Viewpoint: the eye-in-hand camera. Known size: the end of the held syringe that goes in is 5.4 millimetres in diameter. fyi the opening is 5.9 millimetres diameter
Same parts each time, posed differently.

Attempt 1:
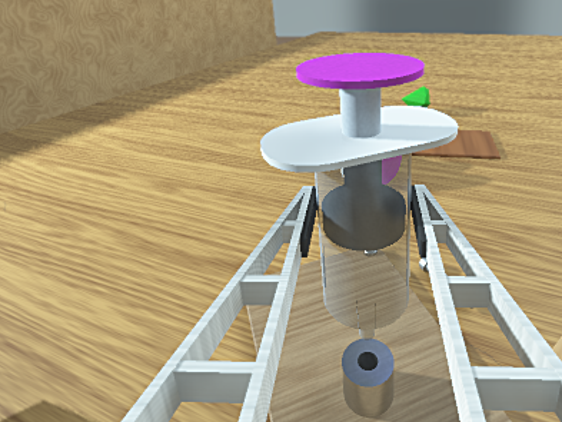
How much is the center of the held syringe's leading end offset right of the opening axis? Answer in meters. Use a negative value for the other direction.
0.0000
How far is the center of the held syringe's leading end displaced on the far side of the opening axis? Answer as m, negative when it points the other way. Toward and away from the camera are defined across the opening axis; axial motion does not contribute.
0.0000
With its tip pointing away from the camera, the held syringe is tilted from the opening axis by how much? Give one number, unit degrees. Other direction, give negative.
0
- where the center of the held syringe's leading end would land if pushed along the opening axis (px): (367, 360)
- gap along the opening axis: 0.0104 m

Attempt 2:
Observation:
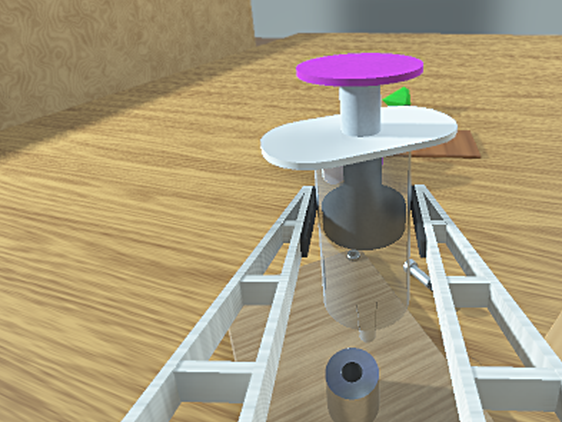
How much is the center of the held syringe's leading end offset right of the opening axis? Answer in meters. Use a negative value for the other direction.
0.0046
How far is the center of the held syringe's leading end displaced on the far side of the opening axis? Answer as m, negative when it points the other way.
0.0027
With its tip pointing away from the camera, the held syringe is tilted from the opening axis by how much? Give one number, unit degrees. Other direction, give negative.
-1
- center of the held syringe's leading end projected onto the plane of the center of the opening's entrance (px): (368, 362)
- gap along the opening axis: 0.0100 m

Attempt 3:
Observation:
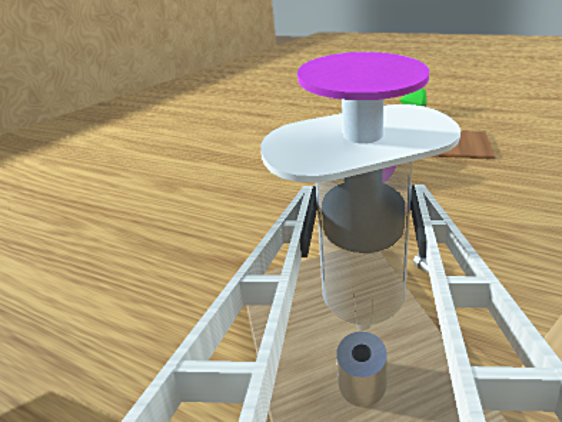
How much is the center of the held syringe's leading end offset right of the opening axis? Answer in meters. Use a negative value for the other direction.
0.0009
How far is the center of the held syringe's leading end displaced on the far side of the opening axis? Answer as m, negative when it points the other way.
-0.0009
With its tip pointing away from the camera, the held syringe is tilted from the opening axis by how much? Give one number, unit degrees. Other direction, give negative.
4
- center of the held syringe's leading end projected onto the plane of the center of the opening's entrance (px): (364, 355)
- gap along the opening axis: 0.0124 m

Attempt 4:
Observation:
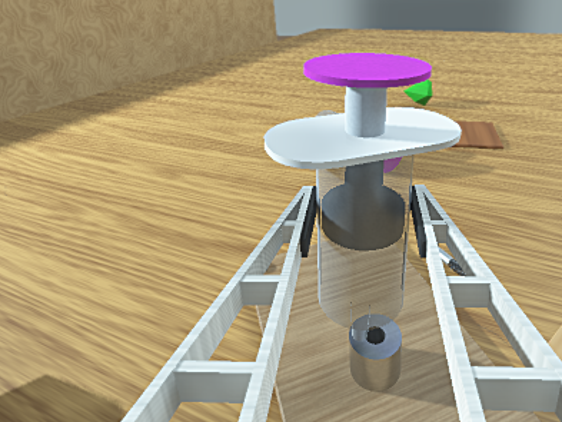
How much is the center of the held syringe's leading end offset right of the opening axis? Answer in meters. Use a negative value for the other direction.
-0.0043
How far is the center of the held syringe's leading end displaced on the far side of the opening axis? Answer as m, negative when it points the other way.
-0.0022
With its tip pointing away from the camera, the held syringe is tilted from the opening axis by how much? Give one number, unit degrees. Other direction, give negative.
0
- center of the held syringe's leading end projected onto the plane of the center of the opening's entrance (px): (359, 341)
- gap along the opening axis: 0.0028 m

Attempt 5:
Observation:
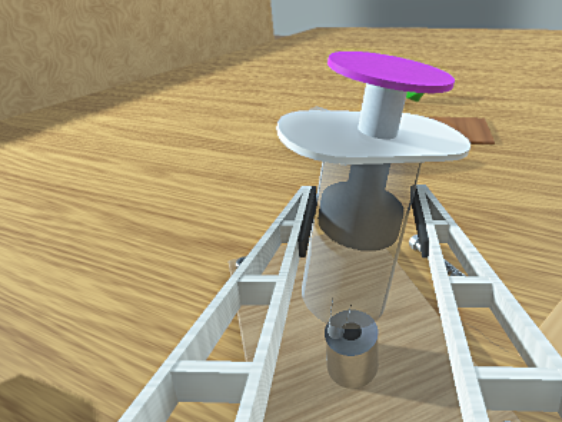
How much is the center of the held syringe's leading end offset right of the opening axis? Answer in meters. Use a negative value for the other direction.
-0.0043
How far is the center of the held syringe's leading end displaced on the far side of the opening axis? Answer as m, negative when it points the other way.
-0.0007
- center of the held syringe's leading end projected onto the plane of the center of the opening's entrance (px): (335, 334)
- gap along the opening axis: 0.0008 m

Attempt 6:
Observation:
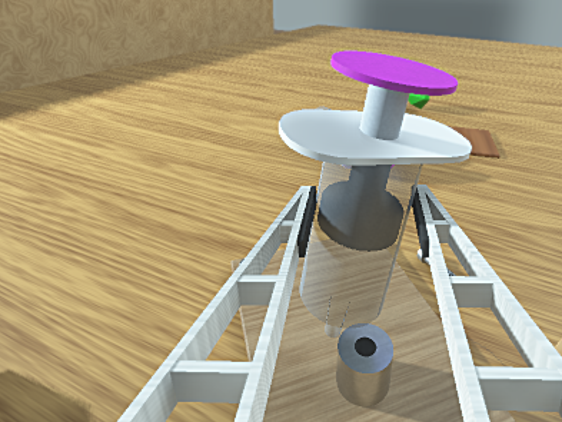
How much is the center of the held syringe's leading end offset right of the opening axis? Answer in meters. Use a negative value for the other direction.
-0.0092
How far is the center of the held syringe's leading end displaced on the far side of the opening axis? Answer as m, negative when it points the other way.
0.0036
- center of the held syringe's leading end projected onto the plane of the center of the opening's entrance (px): (332, 332)
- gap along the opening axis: 0.0005 m

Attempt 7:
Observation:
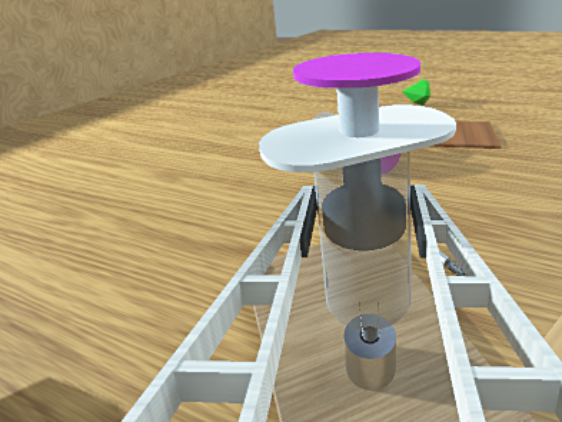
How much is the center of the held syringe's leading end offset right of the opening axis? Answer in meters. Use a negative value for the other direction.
0.0002
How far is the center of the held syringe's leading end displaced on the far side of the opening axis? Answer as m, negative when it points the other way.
-0.0036
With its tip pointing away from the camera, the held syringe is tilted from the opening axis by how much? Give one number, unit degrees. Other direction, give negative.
0
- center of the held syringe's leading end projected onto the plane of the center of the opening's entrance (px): (370, 346)
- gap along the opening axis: 0.0041 m

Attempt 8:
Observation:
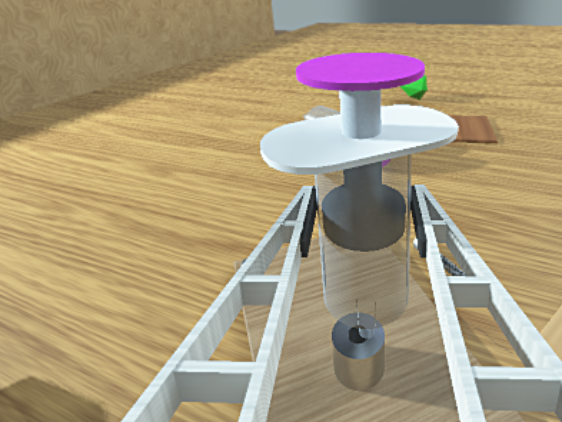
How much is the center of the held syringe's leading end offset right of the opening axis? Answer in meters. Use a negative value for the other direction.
0.0025
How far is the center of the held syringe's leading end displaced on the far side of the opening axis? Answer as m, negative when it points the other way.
-0.0005
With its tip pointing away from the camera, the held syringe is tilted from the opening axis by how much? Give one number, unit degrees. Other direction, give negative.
0
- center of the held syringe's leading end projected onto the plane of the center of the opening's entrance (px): (367, 335)
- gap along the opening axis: 0.0015 m
